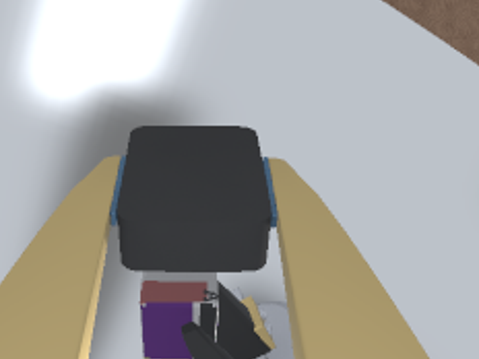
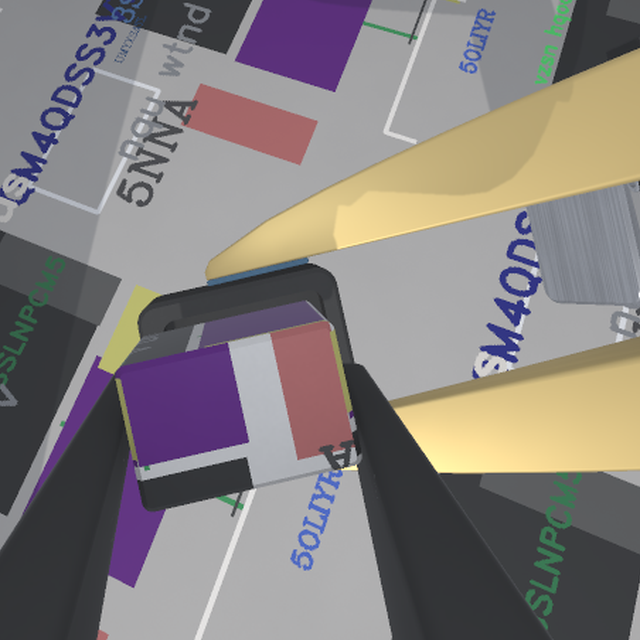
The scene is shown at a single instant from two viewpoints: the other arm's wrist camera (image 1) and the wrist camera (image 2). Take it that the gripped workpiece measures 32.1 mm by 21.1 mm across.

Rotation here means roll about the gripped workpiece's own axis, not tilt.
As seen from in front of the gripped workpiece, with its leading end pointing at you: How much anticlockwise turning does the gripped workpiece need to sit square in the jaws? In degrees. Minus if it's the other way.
11
